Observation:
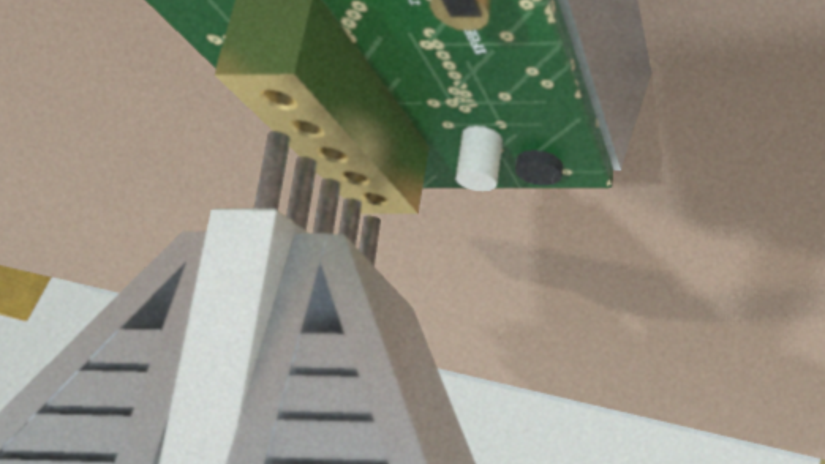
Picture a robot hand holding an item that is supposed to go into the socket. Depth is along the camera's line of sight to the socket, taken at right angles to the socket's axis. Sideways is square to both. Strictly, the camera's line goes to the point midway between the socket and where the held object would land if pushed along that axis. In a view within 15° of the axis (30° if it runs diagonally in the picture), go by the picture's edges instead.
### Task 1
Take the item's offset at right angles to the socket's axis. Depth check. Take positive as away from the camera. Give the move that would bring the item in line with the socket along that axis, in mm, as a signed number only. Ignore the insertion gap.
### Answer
-1

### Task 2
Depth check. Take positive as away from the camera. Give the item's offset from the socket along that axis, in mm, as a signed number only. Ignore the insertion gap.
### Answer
+1

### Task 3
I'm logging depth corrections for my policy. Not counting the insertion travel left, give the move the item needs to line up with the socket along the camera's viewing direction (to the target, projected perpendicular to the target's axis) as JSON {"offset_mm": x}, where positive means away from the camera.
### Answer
{"offset_mm": -1}

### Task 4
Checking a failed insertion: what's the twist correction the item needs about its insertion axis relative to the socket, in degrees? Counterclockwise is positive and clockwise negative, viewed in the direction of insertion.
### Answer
2°

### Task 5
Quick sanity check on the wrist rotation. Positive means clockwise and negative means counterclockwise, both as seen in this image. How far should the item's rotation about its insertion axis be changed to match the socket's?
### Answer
-2°

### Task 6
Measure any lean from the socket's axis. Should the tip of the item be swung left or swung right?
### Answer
It should be swung right.

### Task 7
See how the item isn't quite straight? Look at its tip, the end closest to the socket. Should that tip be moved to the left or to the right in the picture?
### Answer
Right

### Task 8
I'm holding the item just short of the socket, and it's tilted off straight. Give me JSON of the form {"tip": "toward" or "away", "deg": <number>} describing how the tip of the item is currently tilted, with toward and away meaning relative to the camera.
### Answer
{"tip": "toward", "deg": 3}
